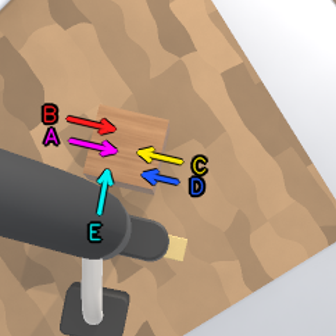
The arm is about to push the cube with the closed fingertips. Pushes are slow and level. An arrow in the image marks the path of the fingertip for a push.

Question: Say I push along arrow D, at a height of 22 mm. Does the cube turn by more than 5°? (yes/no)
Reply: yes
